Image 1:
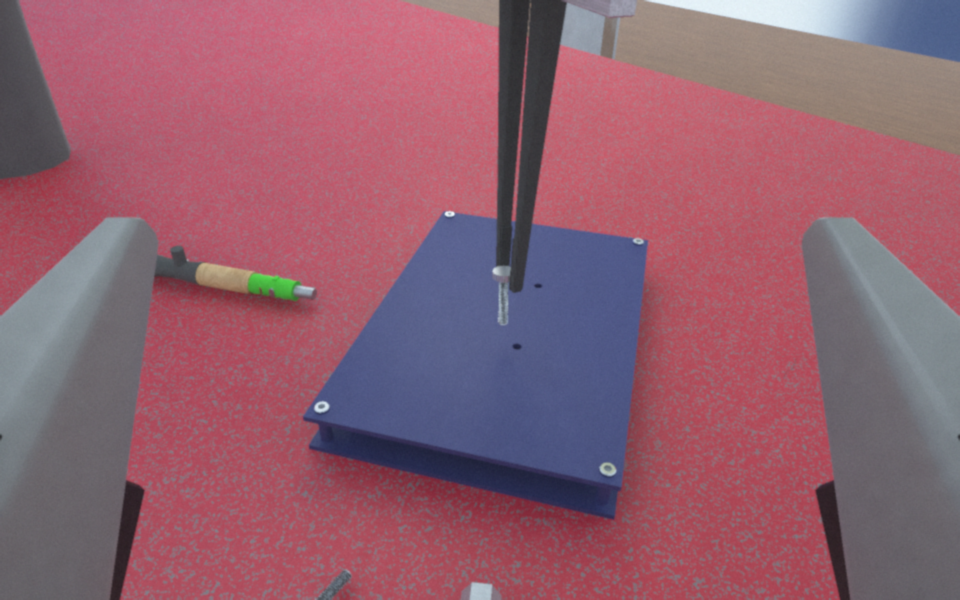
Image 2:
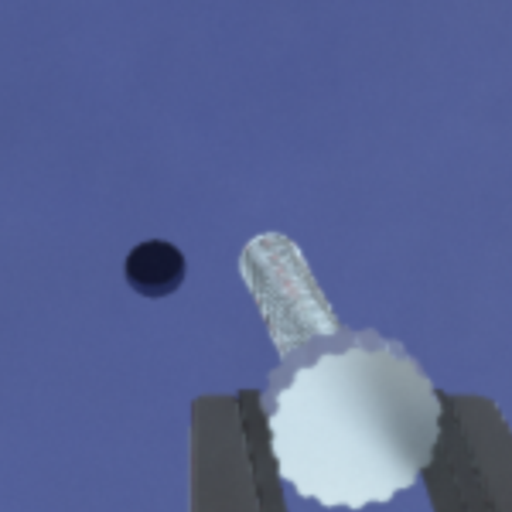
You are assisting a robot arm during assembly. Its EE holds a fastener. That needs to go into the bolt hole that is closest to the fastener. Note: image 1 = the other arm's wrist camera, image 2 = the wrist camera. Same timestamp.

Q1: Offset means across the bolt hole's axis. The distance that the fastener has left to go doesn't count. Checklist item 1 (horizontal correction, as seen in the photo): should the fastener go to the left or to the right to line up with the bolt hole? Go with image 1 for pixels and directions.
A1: Right
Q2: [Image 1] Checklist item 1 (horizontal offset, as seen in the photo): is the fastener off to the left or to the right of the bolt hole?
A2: Left
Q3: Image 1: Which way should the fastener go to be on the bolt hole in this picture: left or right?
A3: right
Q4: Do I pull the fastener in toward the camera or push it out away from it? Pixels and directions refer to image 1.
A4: Pull it in toward the camera, 4.0 mm.
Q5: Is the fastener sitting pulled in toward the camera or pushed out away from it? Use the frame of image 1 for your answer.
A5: Pushed out away from the camera, 4.0 mm.
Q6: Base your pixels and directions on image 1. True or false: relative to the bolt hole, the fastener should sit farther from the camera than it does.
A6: False
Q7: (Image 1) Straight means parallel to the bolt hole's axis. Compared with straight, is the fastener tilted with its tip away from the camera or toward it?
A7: It's tilted with its tip toward the camera.
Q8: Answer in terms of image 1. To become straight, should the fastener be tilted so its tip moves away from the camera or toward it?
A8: It should be tilted so its tip moves away from the camera.
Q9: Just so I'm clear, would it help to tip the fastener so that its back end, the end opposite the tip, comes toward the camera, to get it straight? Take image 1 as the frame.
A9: Yes
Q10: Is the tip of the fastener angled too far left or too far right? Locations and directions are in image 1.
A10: Too far right
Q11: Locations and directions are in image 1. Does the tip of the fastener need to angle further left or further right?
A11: Further left
